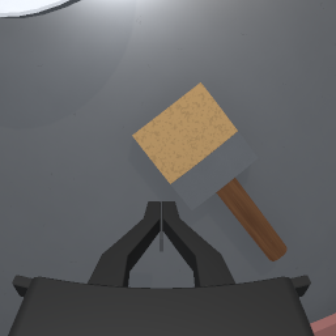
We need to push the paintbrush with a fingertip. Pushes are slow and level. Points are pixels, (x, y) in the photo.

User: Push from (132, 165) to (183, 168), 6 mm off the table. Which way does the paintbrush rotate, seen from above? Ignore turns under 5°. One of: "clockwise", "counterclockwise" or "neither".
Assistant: clockwise
